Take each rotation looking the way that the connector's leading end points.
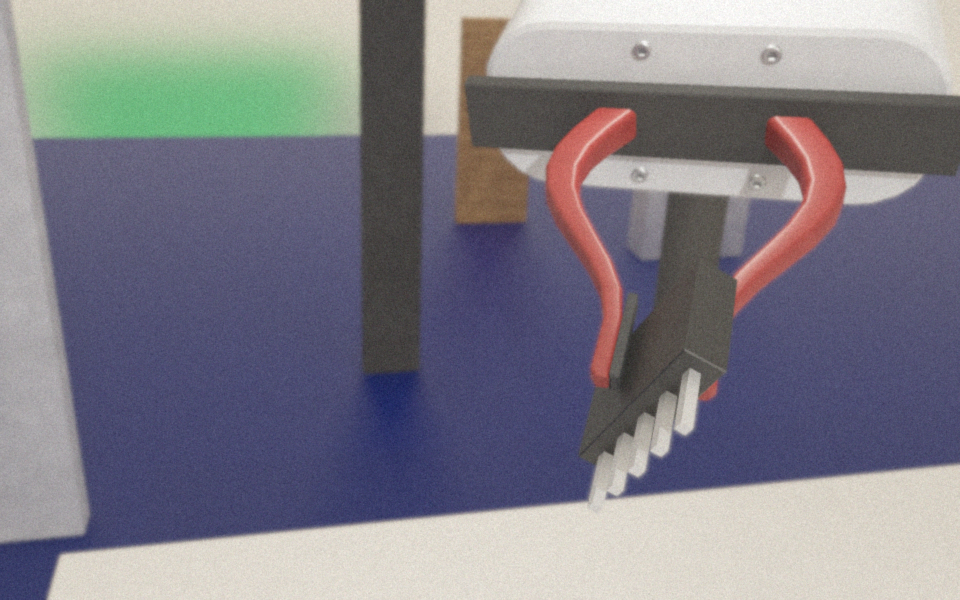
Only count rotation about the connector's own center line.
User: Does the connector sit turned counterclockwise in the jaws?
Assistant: Yes
